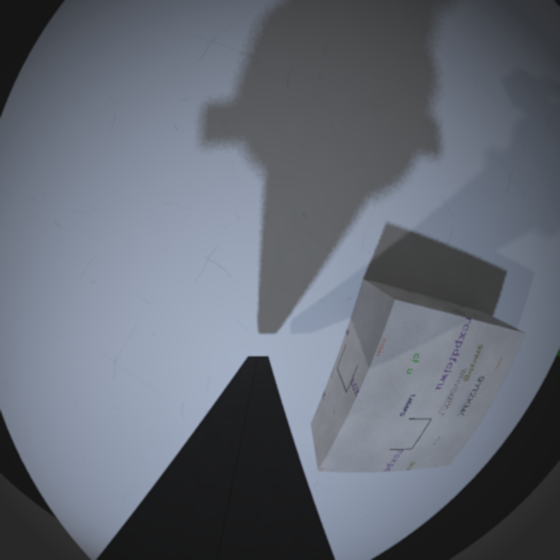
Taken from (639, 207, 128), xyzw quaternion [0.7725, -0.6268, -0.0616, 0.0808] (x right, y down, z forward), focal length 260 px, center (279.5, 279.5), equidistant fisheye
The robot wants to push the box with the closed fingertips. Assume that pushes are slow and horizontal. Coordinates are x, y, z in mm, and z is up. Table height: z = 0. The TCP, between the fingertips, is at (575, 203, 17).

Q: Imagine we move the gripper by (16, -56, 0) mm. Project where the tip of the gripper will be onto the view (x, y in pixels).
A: (374, 351)

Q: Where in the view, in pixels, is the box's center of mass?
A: (419, 388)

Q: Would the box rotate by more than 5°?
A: Yes.
